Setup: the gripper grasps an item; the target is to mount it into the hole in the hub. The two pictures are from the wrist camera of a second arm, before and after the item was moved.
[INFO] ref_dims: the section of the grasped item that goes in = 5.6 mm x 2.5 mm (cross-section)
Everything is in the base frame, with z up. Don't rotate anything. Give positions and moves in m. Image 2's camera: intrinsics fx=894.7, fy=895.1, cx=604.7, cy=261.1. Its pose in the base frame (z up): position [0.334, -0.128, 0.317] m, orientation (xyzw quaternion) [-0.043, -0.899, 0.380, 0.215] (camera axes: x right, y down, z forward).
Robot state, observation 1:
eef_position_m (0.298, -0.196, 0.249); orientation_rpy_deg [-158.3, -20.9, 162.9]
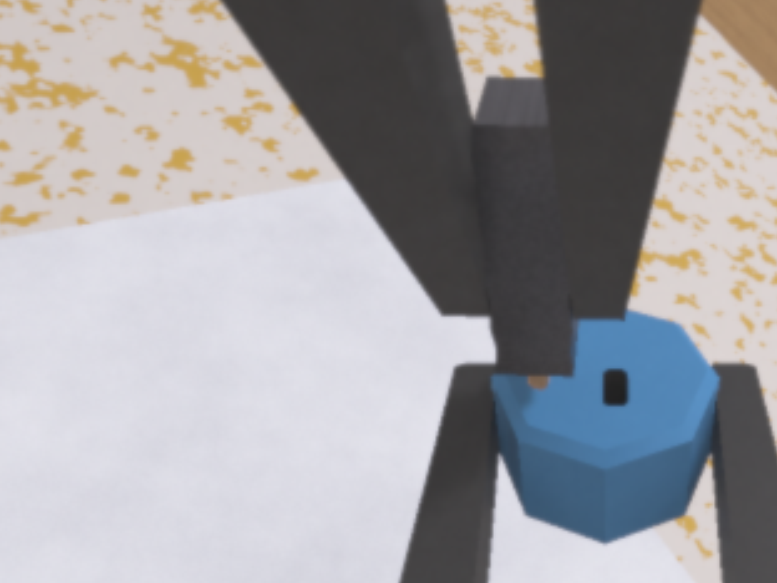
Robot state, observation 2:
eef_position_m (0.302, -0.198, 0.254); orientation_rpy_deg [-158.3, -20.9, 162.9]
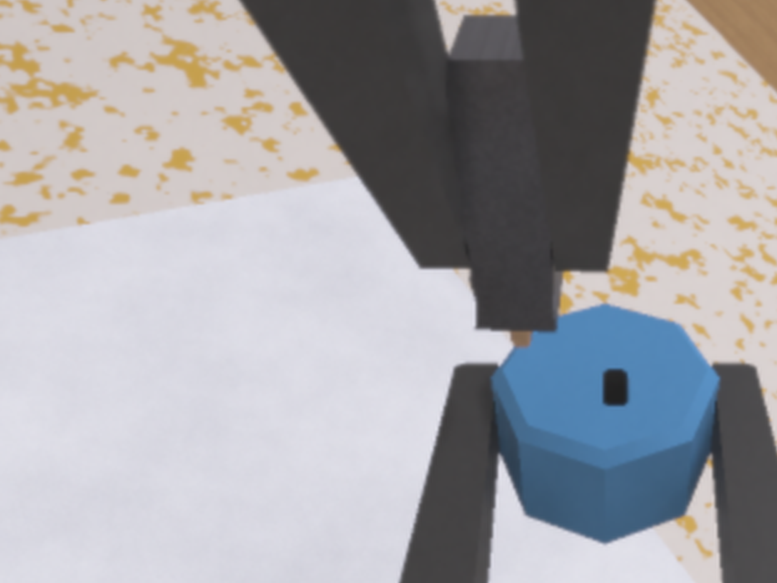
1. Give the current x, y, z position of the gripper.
(0.302, -0.198, 0.254)
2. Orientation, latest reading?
[-158.3, -20.9, 162.9]
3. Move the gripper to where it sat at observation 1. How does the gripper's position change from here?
(-0.004, 0.002, -0.005)
